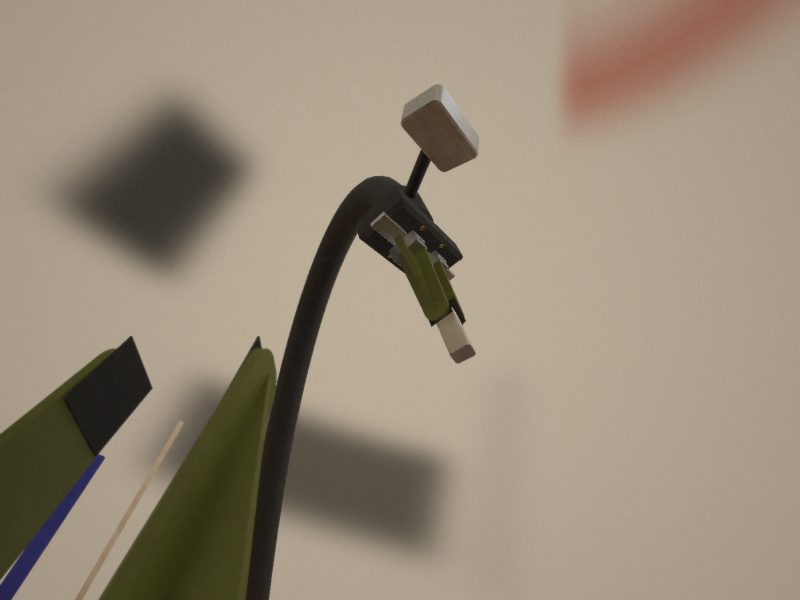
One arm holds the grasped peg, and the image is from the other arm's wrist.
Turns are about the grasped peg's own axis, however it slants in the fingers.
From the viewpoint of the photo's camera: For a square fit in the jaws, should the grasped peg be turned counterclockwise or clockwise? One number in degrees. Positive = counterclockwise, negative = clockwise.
+13
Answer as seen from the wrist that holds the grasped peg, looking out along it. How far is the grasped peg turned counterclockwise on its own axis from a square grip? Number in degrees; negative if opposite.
+13
